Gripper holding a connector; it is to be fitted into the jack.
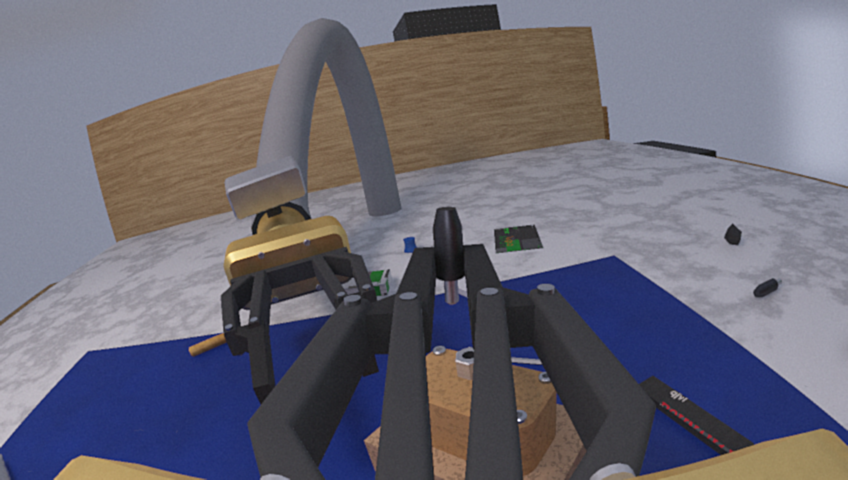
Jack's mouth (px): (469,355)
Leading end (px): (452,302)
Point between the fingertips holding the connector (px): (449,260)
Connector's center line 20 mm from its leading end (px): (449,253)
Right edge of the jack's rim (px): (476,353)
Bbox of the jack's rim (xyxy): [461, 351, 476, 359]
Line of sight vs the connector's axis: 66°
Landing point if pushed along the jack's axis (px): (460,358)
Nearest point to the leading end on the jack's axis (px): (461,299)
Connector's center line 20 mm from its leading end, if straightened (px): (444,255)

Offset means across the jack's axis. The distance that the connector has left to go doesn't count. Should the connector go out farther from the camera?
Yes

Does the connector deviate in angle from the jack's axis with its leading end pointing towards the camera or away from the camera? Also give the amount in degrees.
3° towards

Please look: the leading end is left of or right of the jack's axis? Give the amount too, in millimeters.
3.7 mm left

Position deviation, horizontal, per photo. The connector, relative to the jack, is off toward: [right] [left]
Left

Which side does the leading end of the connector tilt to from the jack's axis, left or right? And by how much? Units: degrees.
5° left

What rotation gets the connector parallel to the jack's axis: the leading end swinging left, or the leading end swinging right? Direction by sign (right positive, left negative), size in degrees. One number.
5
